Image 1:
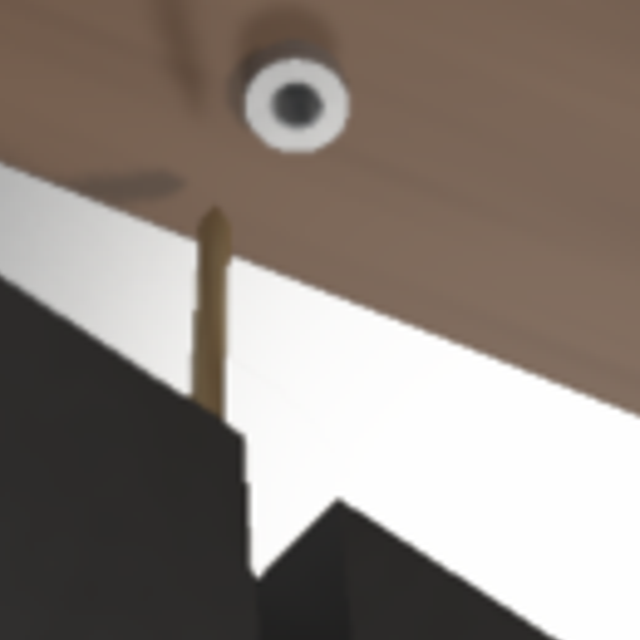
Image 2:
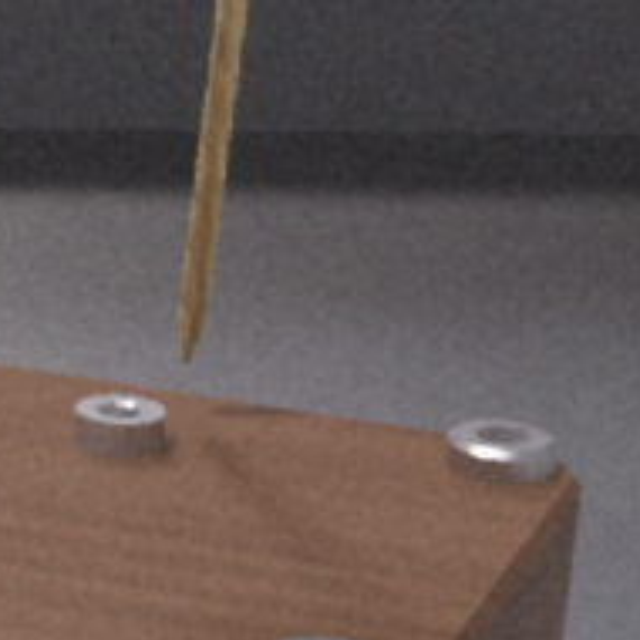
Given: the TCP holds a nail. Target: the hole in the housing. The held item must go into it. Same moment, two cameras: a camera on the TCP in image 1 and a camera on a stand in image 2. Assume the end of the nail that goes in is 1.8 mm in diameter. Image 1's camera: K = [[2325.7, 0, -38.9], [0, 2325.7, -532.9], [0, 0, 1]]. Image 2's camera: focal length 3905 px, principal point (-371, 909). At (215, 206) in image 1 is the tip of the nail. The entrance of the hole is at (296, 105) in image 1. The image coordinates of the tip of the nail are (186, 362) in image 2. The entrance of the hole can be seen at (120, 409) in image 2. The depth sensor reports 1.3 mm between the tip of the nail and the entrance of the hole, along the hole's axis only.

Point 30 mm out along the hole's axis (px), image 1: (328, 457)
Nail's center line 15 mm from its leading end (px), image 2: (214, 142)
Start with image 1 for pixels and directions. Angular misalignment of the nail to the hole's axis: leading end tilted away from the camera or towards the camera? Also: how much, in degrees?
7° away
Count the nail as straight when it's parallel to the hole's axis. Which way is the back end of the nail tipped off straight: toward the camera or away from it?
The back end is tipped toward the camera.
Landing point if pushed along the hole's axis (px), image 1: (215, 193)
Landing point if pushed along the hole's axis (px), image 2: (184, 382)
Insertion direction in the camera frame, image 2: [-0.01, 0.90, 0.44]
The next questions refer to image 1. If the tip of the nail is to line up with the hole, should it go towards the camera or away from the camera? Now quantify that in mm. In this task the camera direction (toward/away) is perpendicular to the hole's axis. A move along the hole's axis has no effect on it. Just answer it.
5.4 mm towards
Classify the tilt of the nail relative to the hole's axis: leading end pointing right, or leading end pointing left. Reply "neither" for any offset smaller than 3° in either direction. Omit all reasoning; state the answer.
neither
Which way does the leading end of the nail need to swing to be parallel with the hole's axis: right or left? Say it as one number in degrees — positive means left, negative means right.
1
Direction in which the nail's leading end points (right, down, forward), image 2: [-0.04, 0.84, 0.55]
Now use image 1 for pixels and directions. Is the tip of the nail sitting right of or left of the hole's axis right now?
Left
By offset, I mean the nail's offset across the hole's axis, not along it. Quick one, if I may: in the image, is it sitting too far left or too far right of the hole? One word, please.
left
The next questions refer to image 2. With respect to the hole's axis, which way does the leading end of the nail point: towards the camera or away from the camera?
Away
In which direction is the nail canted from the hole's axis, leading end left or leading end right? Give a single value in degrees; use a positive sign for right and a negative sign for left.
-3
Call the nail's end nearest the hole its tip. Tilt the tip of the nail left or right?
Right
